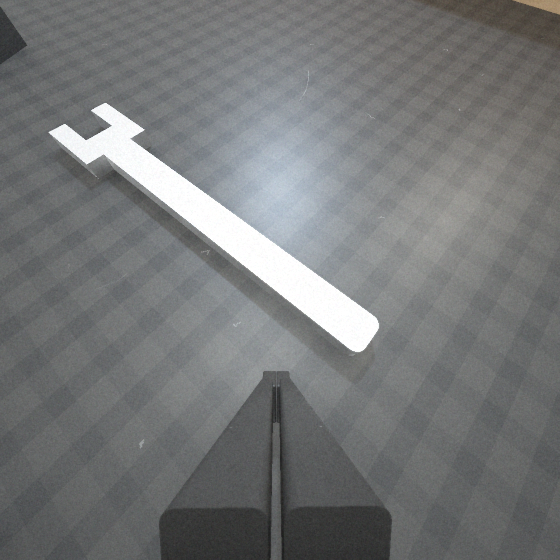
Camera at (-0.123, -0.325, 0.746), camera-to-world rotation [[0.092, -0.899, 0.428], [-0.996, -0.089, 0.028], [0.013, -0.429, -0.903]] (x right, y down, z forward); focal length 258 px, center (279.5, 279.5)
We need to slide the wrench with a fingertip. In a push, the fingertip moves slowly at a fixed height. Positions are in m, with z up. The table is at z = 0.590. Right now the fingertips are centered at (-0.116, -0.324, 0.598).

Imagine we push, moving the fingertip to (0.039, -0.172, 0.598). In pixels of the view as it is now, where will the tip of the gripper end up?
(106, 160)

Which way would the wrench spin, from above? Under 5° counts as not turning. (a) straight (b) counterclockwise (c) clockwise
a
